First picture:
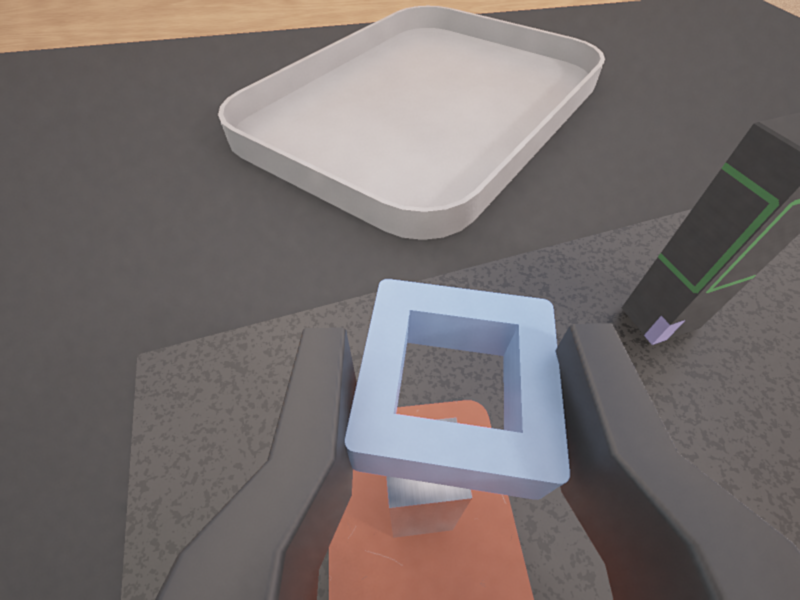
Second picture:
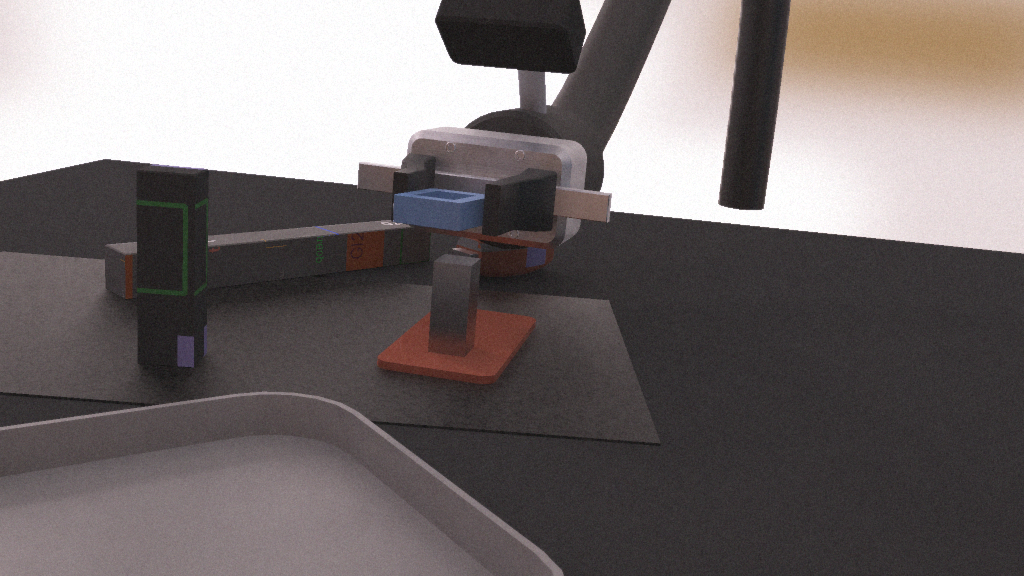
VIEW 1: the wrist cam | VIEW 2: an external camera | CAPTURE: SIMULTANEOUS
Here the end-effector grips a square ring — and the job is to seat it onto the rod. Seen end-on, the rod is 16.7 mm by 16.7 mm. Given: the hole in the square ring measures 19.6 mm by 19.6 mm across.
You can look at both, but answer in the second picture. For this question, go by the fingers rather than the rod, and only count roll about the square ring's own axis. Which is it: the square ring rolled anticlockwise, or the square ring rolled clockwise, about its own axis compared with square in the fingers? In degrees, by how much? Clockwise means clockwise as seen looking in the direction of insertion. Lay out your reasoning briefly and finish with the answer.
Across its leading end, its midline runs from (412, 218) to (477, 227)
Square in the fingers, that would run from (409, 218) to (480, 226)
So it's rolled about 9° clockwise
Answer: clockwise, 9 degrees
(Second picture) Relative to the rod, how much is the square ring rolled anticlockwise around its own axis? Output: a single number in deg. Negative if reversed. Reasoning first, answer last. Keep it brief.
Across its leading end, its midline runs from (412, 218) to (477, 227)
Matched to the rod, that would run from (408, 219) to (481, 225)
So it's rolled about 14° clockwise
Answer: -14
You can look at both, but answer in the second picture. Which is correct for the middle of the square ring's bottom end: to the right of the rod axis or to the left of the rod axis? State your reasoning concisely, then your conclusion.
Leading end at (444, 222), rod at (457, 259)
Gap along the axis ≈ 17.1 mm
Pushed straight on, it lands at (441, 261)
Its miss has a component of 15.8 px to the left
Scale that way ≈ 2.31 px/mm
Offset = 15.8 / 2.31 = 6.8 mm
Answer: left
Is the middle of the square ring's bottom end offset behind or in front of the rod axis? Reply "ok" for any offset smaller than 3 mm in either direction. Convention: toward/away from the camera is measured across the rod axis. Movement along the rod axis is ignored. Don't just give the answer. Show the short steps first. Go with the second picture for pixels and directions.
The second picture: leading end at (444, 222), rod at (457, 259)
The first picture: leading end at (451, 394), rod at (424, 459)
Let g be the gap along the axis, d the offset away from the second picture's camera, and s the offset to the right in the second picture
s ≈ -6.8 mm
In the second picture it looks 15.5 mm out along the axis: 0.97 g + 0.22 d = 15.5
In the first picture it looks 12.2 mm out along the axis: 0.28 g - 0.82 d - 0.5 s = 12.2
Solving: g = 17.1 mm, d = -4.9 mm
Answer: in front
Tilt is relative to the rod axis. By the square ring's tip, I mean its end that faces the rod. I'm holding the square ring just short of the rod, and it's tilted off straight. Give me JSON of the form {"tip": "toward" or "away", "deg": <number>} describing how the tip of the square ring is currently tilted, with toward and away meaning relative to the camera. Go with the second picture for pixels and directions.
{"tip": "toward", "deg": 2}
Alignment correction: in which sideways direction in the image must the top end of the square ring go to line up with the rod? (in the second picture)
Right
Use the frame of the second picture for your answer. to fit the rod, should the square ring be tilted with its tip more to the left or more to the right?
left
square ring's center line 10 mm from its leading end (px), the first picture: (459, 370)
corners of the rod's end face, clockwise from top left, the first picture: (382, 425), (456, 417), (472, 498), (389, 508)
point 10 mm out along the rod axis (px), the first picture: (427, 444)
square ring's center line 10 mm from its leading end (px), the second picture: (445, 199)
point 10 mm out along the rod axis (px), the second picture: (459, 237)
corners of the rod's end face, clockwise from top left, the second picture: (433, 261), (444, 253), (480, 258), (471, 266)
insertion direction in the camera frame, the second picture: [-0.08, 0.97, 0.24]
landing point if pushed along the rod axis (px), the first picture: (444, 426)
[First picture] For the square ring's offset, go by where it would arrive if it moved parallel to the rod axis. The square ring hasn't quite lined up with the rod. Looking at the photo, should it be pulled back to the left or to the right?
It should be pulled back to the left.
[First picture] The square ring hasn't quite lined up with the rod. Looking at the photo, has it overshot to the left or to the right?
It has overshot to the right.
